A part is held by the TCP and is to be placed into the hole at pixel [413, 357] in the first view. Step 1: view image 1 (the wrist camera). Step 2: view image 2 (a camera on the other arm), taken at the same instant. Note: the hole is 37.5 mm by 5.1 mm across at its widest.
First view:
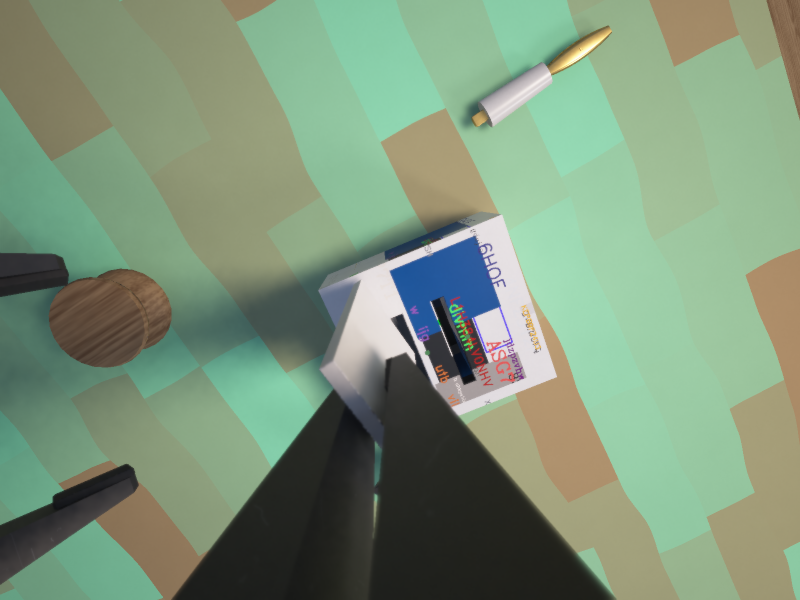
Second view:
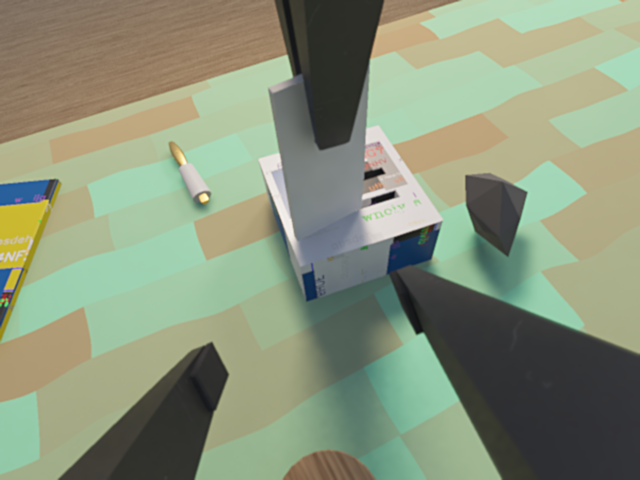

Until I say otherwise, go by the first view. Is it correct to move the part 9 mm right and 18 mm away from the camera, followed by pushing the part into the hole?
No. Tilt the part's rear end 2° right, pivoting on its tip. Twist it 12° clockwise, as seen from its rear end. Then make that move, and push it straight in.

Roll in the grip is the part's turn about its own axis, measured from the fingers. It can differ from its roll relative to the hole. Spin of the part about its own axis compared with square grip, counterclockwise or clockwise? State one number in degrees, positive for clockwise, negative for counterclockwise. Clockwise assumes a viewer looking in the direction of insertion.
-12

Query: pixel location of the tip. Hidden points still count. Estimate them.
(384, 319)

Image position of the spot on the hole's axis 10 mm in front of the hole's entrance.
(416, 367)

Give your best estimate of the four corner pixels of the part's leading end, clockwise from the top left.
(353, 284), (361, 279), (414, 352), (406, 357)

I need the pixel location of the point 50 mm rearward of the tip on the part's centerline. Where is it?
(381, 372)

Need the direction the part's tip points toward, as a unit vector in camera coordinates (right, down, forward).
[-0.02, -0.25, 0.97]

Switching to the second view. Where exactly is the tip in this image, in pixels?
(328, 221)

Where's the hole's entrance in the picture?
(362, 204)

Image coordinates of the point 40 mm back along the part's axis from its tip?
(325, 161)

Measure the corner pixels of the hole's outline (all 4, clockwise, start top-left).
(324, 211), (395, 189), (400, 196), (328, 219)

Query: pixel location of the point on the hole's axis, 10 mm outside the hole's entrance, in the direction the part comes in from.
(363, 190)

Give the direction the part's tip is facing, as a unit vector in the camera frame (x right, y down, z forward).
[0.04, 0.55, 0.83]

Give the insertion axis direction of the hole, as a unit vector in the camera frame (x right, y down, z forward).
[0.05, 0.58, 0.81]

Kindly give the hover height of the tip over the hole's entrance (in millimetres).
0 mm

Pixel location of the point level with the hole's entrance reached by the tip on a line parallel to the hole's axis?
(328, 222)

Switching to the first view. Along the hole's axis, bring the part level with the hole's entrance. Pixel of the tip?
(384, 319)

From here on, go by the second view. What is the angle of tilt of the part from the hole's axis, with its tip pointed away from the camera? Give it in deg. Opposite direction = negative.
2

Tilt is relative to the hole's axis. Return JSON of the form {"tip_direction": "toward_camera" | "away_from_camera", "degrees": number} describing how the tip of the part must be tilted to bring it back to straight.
{"tip_direction": "toward_camera", "degrees": 2}
